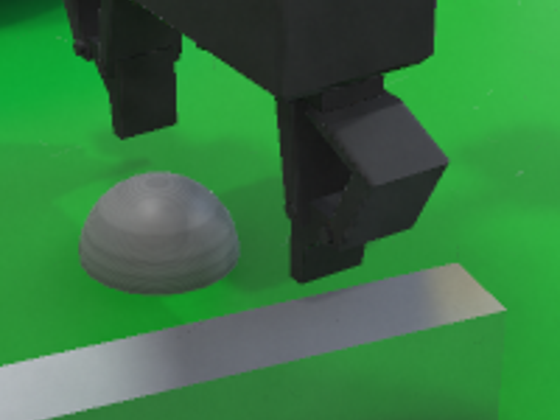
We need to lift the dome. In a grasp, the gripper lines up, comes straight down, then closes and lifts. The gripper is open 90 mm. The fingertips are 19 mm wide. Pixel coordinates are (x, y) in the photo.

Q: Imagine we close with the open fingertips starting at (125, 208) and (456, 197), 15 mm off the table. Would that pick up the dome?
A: No
